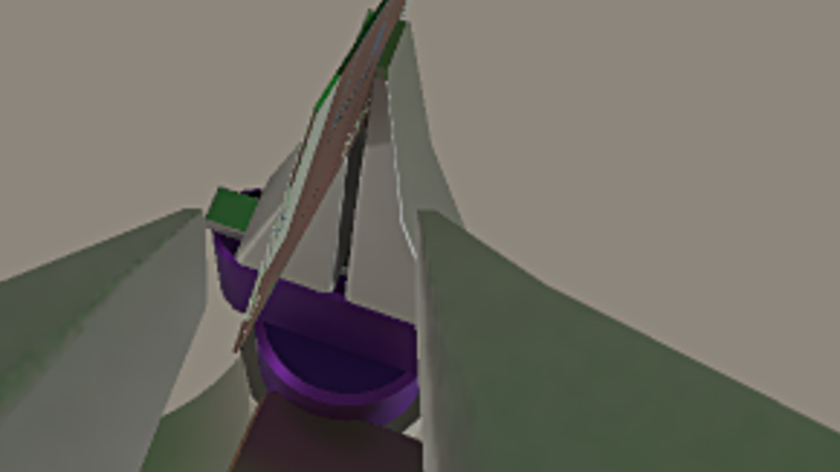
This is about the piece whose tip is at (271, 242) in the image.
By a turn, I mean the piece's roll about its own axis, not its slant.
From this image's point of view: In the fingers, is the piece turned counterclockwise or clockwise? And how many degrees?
clockwise, 5 deg
